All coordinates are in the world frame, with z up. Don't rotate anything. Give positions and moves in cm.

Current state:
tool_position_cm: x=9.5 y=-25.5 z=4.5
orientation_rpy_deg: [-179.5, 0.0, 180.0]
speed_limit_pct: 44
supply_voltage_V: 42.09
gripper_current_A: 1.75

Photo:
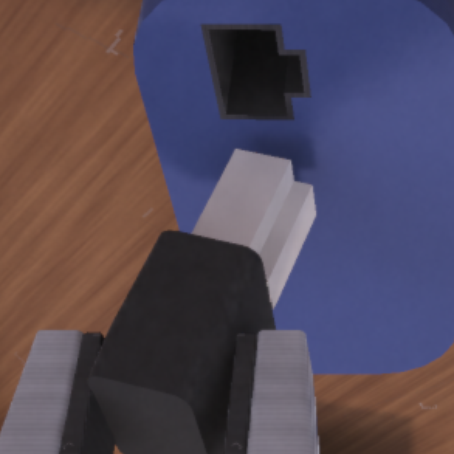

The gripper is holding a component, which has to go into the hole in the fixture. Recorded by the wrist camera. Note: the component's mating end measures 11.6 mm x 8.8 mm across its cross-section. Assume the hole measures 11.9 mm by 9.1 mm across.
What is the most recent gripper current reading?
1.75 A
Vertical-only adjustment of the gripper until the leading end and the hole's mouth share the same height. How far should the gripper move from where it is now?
x=0.0 y=0.0 z=-0.4
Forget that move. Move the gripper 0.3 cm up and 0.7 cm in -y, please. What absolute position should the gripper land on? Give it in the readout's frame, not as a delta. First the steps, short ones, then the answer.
Now at x=9.5 y=-25.5 z=4.5
Move by x=0.0 y=-0.7 z=0.3
x: 9.5 + 0.0 = 9.5
y: -25.5 - 0.7 = -26.2
z: 4.5 + 0.3 = 4.8
Answer: x=9.5 y=-26.2 z=4.8
